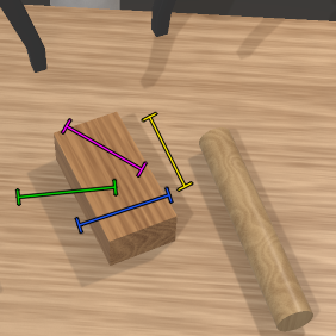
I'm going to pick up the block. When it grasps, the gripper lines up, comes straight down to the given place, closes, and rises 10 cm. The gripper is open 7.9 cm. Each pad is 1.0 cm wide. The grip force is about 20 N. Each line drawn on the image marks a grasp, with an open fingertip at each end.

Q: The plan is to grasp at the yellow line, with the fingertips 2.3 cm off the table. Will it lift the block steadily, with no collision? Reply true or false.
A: false
